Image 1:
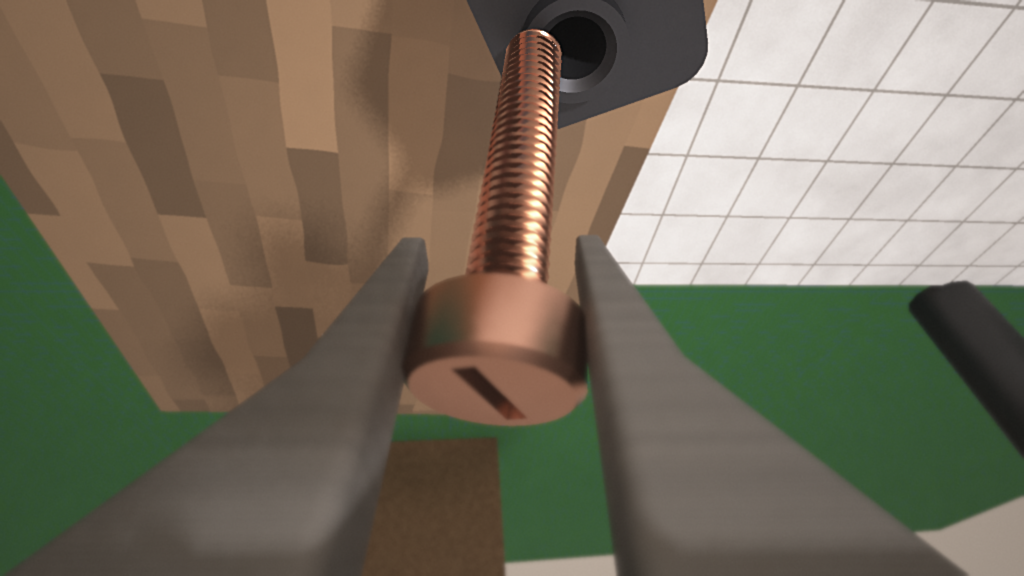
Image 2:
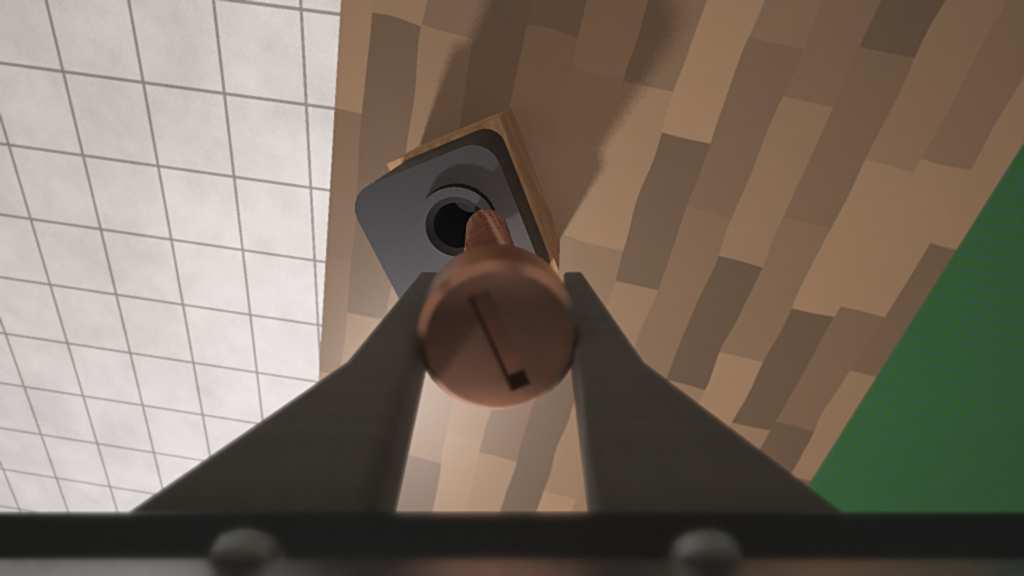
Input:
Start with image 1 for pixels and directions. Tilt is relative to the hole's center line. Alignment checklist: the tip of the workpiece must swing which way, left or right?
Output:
left

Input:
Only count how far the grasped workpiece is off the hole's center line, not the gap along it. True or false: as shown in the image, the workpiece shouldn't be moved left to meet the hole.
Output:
True

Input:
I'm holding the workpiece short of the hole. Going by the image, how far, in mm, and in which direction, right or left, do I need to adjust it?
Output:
9 mm, right

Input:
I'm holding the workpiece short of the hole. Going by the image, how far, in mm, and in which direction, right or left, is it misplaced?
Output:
9 mm, left

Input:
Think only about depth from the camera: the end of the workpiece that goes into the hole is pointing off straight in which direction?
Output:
Toward the camera

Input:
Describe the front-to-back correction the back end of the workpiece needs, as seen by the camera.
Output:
Leaning toward the camera

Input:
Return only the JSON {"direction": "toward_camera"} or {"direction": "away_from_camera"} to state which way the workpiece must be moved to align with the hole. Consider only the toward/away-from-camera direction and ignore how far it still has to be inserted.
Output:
{"direction": "away_from_camera"}
